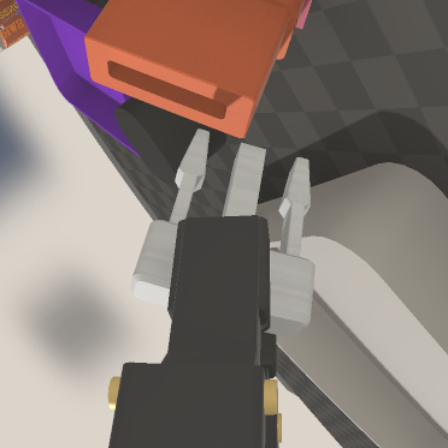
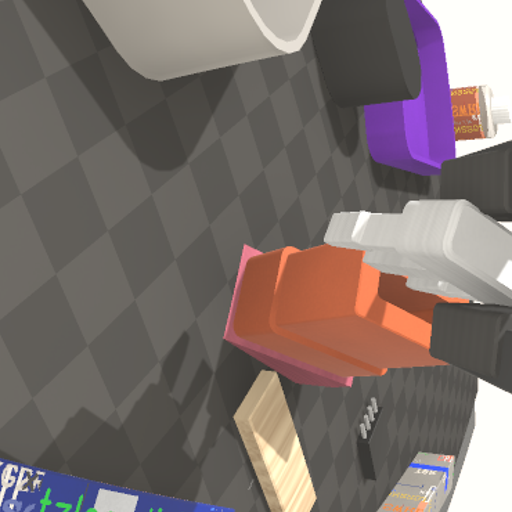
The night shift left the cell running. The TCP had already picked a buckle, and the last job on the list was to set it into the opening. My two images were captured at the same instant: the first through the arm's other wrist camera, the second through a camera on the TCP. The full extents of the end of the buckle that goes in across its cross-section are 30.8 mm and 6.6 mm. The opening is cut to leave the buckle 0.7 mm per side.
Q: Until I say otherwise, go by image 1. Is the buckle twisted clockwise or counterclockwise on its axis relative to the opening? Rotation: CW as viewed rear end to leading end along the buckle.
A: Clockwise
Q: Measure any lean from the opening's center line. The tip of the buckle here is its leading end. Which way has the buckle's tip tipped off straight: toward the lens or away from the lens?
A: Away from the lens, by 18°.
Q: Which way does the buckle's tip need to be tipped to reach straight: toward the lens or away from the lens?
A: Toward the lens, by 18°.
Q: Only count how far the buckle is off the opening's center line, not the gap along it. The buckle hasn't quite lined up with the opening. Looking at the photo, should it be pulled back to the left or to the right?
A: It should be pulled back to the left.
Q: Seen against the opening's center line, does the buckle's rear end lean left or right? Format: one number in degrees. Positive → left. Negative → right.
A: -6
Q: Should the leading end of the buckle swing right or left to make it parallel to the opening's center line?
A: Right
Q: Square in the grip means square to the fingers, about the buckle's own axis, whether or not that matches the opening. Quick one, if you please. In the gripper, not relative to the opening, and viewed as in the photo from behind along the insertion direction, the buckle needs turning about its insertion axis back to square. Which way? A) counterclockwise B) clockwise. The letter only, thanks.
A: A
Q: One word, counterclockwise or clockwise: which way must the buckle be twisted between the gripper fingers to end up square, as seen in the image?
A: counterclockwise
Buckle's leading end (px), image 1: (250, 153)
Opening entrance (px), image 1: (165, 90)
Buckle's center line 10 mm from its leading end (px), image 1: (244, 184)
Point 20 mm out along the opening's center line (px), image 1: (130, 156)
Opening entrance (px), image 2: (419, 301)
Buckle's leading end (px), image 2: (376, 252)
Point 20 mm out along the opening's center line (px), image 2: (485, 291)
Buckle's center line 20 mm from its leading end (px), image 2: (433, 258)
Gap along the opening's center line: 7.0 mm
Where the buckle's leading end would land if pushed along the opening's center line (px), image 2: (354, 258)
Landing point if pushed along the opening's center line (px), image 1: (259, 129)
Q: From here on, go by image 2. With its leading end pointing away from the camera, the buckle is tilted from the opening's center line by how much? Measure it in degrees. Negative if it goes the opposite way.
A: +15
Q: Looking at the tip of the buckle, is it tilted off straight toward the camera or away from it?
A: Away
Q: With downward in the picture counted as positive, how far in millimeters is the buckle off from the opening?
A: -13.0 mm
